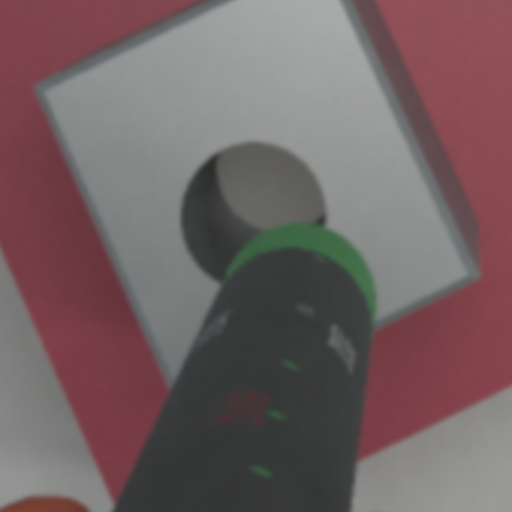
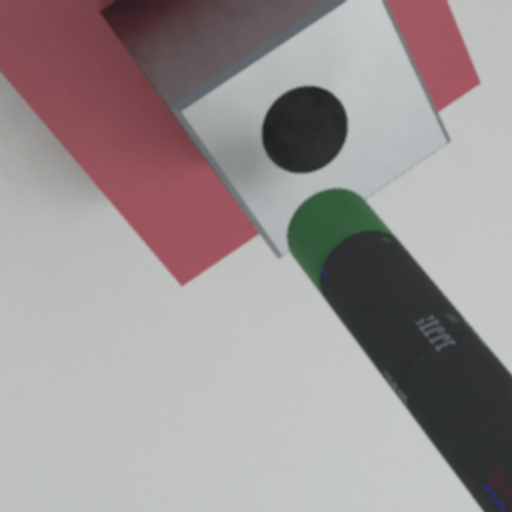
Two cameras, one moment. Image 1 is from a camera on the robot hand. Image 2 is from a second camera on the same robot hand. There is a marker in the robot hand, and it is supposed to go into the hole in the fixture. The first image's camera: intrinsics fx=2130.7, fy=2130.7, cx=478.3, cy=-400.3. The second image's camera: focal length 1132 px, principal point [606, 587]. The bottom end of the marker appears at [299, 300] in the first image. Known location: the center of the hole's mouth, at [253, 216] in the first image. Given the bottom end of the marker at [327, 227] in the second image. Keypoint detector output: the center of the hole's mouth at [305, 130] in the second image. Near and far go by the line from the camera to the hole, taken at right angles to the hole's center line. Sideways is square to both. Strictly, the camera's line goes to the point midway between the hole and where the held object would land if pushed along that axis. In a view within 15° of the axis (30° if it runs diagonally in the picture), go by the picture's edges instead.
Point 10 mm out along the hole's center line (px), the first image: [242, 235]
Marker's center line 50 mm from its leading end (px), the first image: [250, 465]
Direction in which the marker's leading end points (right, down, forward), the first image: [-0.02, 0.11, 0.99]
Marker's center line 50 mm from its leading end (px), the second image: [495, 437]
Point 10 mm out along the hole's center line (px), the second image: [333, 163]
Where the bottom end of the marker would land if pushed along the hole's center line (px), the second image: [282, 170]
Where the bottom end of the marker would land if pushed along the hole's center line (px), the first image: [312, 261]
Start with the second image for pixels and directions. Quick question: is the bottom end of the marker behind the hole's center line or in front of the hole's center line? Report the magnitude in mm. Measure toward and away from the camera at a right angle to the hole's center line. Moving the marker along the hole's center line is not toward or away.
Behind, 2.5 mm
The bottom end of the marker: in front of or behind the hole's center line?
Behind
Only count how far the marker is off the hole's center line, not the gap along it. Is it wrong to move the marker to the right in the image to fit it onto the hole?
No
